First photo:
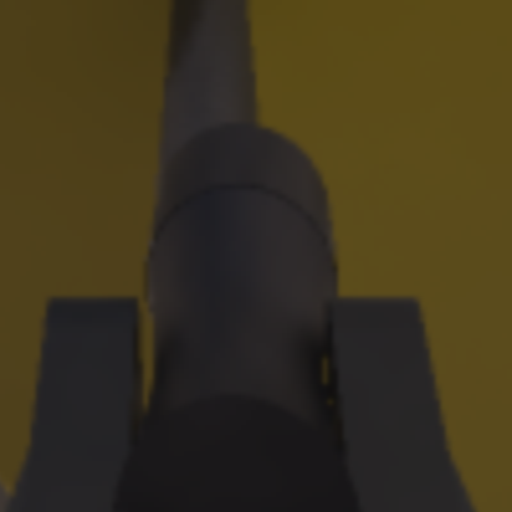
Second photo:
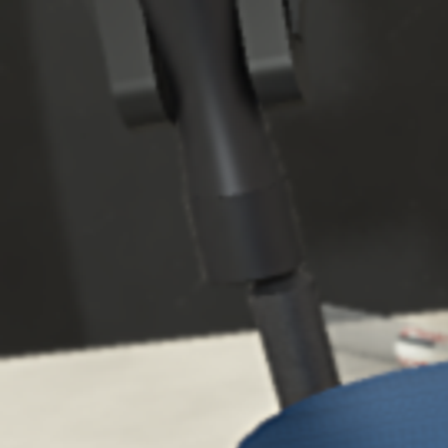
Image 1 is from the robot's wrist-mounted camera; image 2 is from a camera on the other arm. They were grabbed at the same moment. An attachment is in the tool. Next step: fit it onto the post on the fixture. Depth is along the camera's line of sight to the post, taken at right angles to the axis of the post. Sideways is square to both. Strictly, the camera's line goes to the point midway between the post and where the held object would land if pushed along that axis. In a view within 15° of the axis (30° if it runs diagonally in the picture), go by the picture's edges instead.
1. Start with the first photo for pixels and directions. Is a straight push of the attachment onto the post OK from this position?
No. Shift the attachment 2.2 mm to the left and 1.1 mm away from the viewer. Then push it straight on.
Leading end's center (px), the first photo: [242, 212]
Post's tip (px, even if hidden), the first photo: [211, 222]
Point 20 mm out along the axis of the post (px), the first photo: [212, 370]
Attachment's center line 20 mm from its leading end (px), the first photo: [239, 362]
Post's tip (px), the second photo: [277, 272]
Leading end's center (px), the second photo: [255, 270]
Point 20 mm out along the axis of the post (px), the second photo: [234, 113]
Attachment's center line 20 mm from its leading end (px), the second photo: [217, 109]
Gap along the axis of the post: 0.9 mm
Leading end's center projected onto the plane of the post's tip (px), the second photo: [257, 278]
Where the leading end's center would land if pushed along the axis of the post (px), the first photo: [242, 206]

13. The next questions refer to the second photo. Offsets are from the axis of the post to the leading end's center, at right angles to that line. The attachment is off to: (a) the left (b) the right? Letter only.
a

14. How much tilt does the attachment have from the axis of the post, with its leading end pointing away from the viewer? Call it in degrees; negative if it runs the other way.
0
